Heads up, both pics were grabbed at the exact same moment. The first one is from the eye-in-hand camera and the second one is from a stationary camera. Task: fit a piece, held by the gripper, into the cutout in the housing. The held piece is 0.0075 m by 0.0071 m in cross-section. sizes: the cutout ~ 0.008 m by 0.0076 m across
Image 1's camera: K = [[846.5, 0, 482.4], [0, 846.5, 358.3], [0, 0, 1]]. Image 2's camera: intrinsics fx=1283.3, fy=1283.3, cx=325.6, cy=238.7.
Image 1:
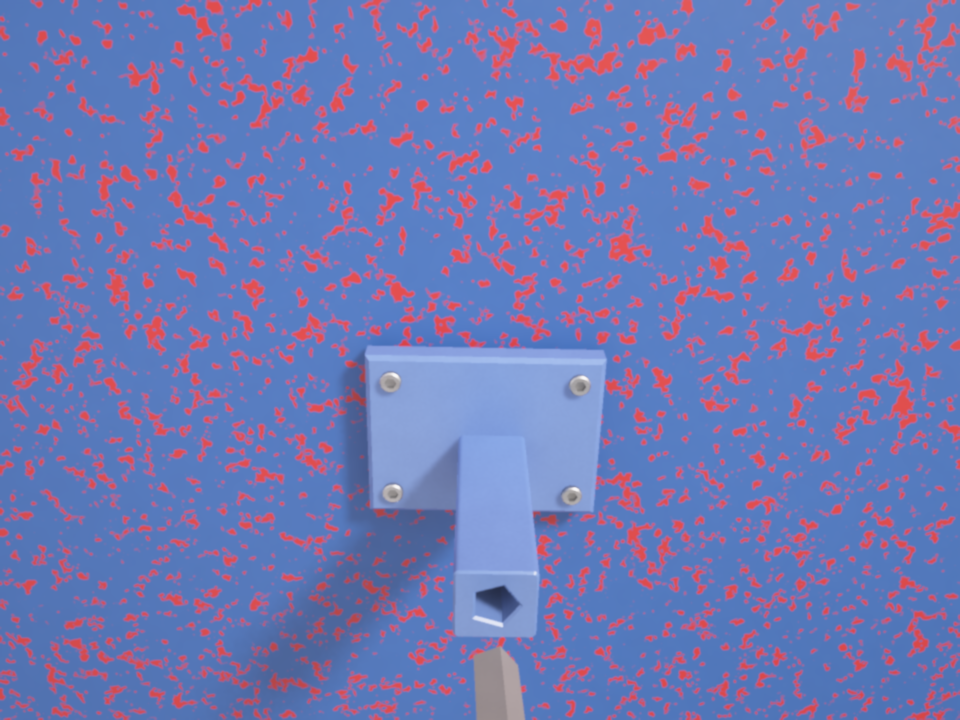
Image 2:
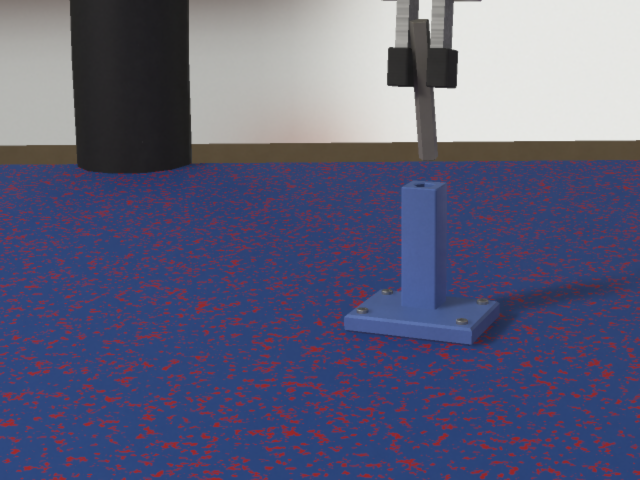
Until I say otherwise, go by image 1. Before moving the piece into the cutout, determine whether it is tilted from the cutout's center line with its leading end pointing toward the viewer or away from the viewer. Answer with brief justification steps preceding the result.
Leading end at (493, 665)
10 mm back along its center line: (497, 706)
If it were straight, that would be at (494, 713)
The difference has a component of 6.3 px toward the viewer
At about 5.01 px/mm, that's 6.3 / 5.01 = 1.3 mm
Its rear end leans asin(1.3 / 10) = 7° that way, so its leading end points away from the viewer
Answer: Away
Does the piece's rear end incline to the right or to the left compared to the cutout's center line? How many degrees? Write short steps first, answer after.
Leading end at (493, 665)
10 mm back along its center line: (497, 706)
If it were straight, that would be at (494, 713)
The difference has a component of 2.5 px to the right
At about 6.62 px/mm, that's 2.5 / 6.62 = 0.4 mm
Its rear end leans asin(0.4 / 10) = 2° that way, so its leading end points to the left
Answer: 2 deg right
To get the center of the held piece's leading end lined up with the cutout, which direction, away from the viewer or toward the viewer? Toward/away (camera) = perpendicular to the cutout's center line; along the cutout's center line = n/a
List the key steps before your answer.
Image 1: leading end at (493, 665), cutout at (495, 606)
Image 2: leading end at (428, 158), cutout at (424, 184)
Let g be the gap along the axis, d the offset away from image 1's camera, and s the offset to the right in image 1
s ≈ -0.6 mm
In image 1 it looks 9.2 mm out along the axis: 0.64 g + 0.77 d = 9.2
In image 2 it looks 10.2 mm out along the axis: 0.98 g + 0.19 d + 0.05 s = 10.2
Solving: g = 9.7 mm, d = 3.9 mm
Answer: Toward
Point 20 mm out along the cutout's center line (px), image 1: (498, 694)
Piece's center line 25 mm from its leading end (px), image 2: (424, 96)
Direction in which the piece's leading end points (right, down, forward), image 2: [0.09, 0.93, 0.34]
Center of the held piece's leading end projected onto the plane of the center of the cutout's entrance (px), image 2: (428, 182)
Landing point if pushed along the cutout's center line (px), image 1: (492, 624)
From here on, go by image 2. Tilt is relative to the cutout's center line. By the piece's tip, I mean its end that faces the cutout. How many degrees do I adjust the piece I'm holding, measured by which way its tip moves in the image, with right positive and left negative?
-4°
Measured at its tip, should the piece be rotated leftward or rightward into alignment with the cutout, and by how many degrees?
Leftward, 4°
